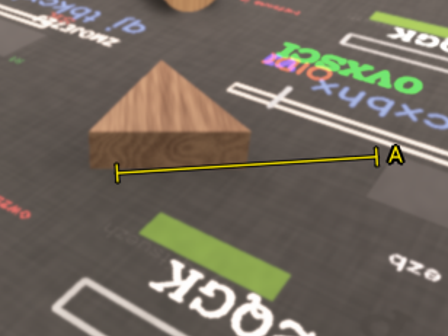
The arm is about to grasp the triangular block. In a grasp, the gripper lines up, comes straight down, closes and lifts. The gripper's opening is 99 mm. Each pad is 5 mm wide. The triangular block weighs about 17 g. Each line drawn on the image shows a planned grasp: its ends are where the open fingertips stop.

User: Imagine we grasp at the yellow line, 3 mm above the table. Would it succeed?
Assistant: No
